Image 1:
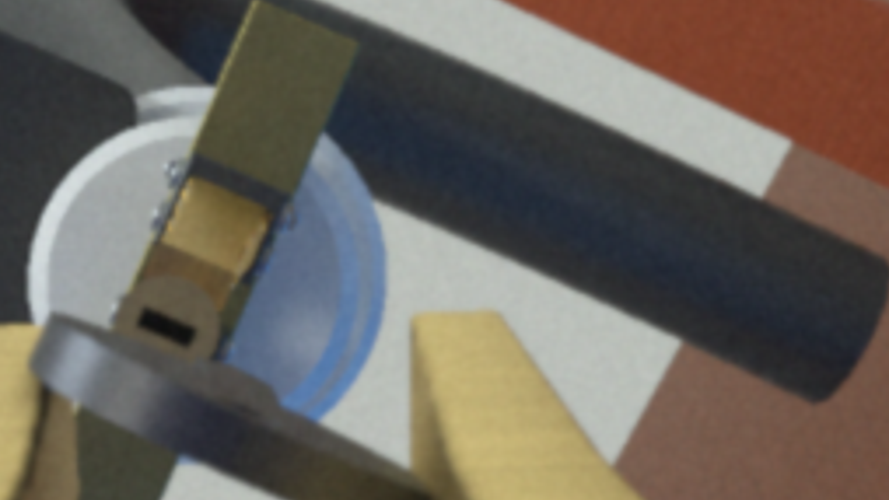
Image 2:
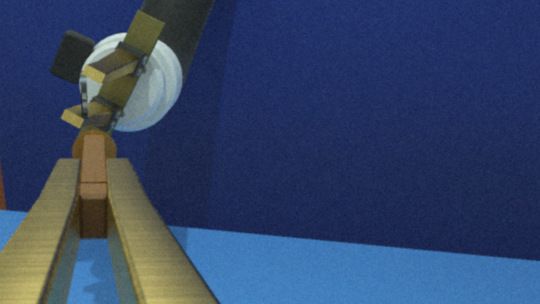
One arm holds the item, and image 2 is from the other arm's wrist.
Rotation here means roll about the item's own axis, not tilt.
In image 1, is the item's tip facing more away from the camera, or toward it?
Away
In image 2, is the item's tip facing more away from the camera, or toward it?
Toward
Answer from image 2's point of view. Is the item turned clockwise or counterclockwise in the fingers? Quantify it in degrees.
27° counterclockwise
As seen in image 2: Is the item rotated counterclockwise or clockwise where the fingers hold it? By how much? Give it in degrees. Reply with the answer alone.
27° counterclockwise
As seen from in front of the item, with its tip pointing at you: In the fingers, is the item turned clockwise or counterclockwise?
Counterclockwise
